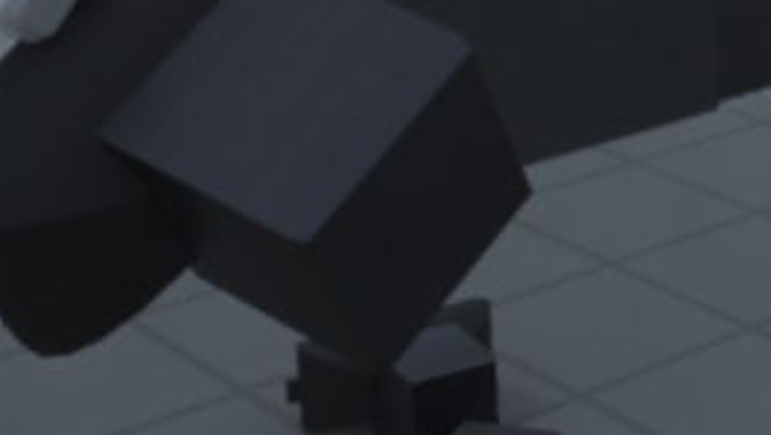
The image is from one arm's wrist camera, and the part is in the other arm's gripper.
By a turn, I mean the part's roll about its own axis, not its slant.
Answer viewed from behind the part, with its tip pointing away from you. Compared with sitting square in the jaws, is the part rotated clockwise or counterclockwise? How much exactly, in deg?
14 degrees counterclockwise
